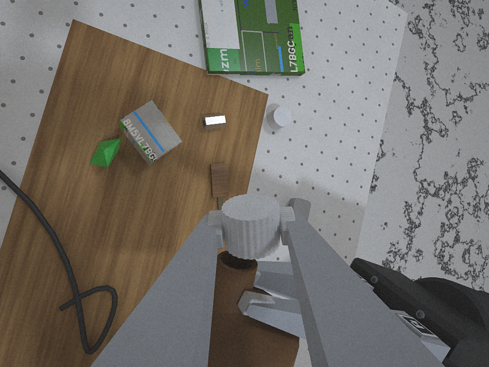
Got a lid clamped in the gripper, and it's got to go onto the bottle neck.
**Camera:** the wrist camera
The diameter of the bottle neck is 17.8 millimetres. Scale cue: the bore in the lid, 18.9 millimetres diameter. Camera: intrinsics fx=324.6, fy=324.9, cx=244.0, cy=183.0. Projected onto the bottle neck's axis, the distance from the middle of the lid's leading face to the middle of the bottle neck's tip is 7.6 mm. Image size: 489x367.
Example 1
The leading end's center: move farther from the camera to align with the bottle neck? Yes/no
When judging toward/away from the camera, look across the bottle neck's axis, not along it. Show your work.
Leading end at (252,242), bottle neck at (237,260)
Gap along the axis ≈ 7.6 mm
Pushed straight on, it lands at (249,258)
Its miss has a component of 4.1 px farther from the camera
Scale that way ≈ 1.11 px/mm
Offset = 4.1 / 1.11 = 3.7 mm
=> no
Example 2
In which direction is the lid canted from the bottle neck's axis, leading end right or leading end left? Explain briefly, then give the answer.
Leading end at (252,242)
10 mm back along its center line: (251,222)
If it were straight, that would be at (256,221)
The difference has a component of 5.4 px left
At about 2.39 px/mm, that's 5.4 / 2.39 = 2.3 mm
Its rear end leans asin(2.3 / 10) = 13° that way, so its leading end points right
=> right
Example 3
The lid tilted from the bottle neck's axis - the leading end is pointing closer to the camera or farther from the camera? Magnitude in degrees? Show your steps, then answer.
If it were straight, the lid would be seen about 65° from end-on
It's seen about 56° from end-on
Its rear end leans 65 - 56 = 9° closer to the camera, so its leading end points farther from the camera
=> 9° farther
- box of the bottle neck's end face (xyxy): [216, 249, 257, 271]
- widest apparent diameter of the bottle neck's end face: 42 px
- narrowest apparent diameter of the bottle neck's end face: 20 px
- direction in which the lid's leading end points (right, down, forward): [0.06, 0.92, 0.40]
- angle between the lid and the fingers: 90°
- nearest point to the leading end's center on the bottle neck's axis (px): (240,244)
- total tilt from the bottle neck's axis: 16°
